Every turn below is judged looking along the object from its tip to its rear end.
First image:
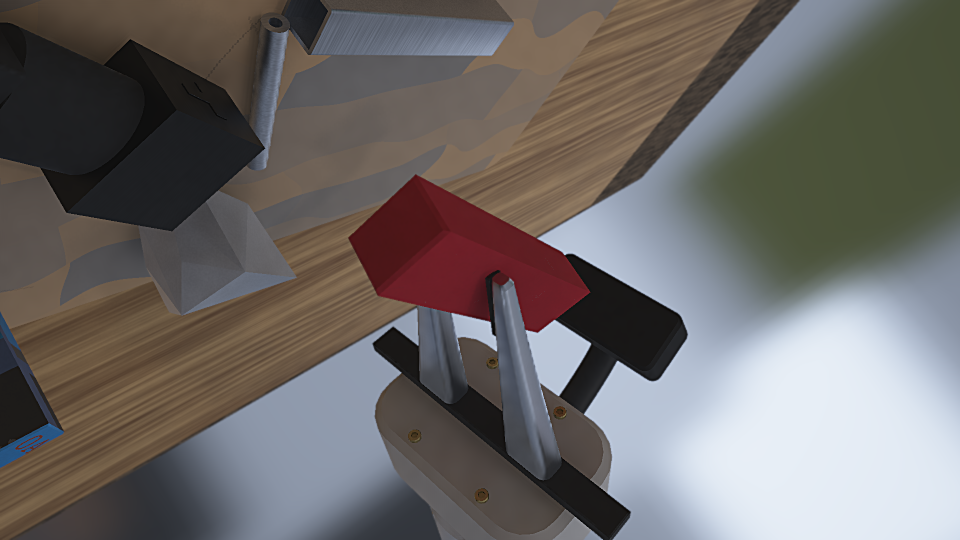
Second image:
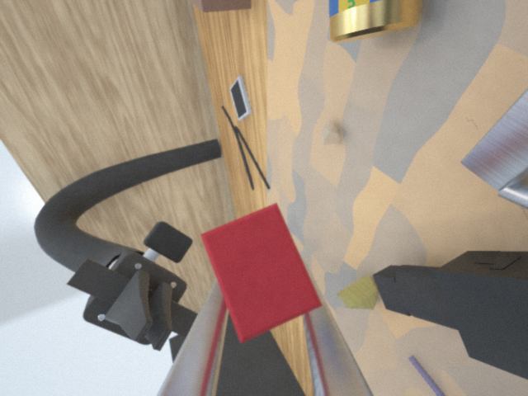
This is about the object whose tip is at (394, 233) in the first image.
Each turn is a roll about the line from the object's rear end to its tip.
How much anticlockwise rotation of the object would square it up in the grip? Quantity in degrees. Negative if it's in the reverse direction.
23

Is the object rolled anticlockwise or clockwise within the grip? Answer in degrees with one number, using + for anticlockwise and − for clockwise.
-23
